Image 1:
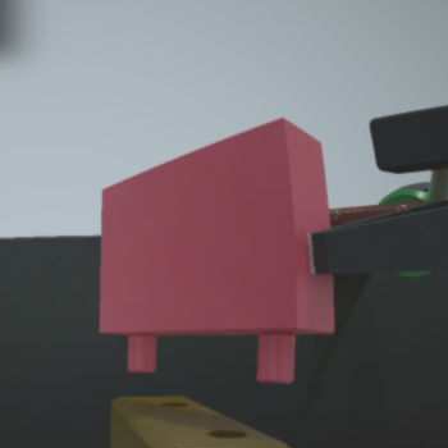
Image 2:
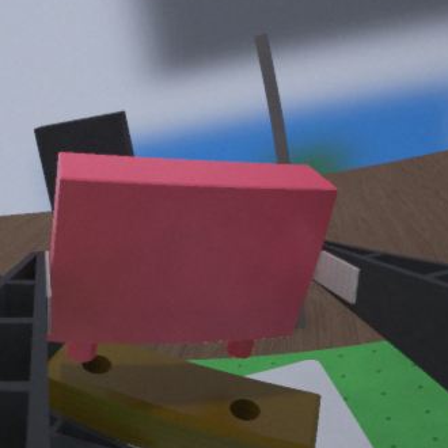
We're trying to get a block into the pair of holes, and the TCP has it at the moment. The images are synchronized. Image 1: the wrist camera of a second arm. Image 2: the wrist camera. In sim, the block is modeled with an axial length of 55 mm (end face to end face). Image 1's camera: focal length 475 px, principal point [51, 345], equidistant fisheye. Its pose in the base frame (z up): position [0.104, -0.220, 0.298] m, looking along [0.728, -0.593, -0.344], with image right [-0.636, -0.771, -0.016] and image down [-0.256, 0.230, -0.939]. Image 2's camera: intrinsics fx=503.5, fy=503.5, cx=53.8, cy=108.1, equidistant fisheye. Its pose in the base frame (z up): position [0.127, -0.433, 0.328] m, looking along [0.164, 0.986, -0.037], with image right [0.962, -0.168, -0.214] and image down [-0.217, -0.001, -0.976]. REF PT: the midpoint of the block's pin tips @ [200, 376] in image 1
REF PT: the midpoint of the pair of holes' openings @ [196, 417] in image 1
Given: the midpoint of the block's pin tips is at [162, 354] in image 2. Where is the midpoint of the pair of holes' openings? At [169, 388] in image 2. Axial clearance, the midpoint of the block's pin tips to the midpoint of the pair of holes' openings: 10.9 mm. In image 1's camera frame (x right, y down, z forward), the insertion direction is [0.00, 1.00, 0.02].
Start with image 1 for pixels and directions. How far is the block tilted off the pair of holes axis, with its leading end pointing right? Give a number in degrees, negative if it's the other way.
-1

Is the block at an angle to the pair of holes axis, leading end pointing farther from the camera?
no

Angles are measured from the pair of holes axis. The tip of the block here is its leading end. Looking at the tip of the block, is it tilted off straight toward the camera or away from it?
Toward

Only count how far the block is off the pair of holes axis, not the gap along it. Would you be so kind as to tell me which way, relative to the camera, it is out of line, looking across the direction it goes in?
Toward the camera

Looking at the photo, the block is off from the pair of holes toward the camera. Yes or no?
Yes

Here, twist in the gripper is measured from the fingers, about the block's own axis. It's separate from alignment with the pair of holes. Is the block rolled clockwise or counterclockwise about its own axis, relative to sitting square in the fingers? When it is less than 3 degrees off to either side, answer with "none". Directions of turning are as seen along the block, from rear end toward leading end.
none

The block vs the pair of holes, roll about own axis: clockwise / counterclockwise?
counterclockwise
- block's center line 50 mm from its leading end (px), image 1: [199, 182]
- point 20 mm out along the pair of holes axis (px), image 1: [197, 339]
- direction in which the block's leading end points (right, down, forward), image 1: [-0.03, 1.00, 0.00]
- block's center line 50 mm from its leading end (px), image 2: [198, 191]
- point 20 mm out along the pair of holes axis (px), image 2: [182, 334]
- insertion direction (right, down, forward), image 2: [-0.07, 0.98, 0.21]
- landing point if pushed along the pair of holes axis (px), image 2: [156, 382]
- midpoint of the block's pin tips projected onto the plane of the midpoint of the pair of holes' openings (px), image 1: [198, 419]
